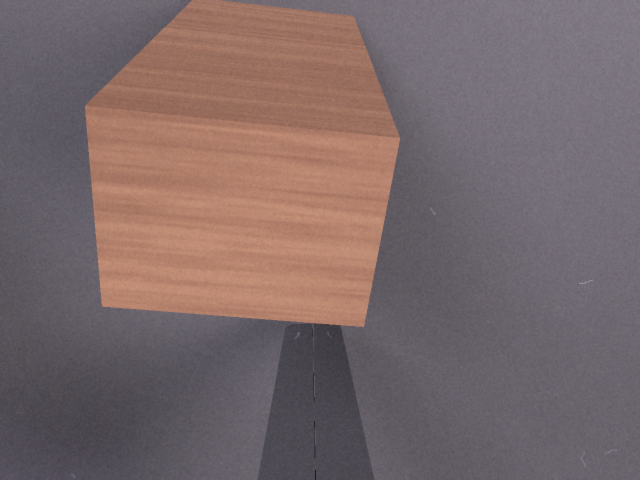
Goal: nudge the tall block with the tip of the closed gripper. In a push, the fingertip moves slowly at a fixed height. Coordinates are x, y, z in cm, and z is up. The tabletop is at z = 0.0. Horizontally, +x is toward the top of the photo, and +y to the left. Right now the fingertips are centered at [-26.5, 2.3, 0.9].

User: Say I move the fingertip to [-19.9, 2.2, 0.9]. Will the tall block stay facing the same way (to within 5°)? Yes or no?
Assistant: No

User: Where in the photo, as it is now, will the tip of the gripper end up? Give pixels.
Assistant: [314, 75]

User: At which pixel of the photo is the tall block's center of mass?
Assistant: [260, 124]

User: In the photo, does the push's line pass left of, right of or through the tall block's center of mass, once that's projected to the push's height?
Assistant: Right of it

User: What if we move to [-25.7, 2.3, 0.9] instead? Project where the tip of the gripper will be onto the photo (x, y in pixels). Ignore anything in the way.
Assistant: [312, 302]

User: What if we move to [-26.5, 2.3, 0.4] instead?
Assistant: [312, 316]
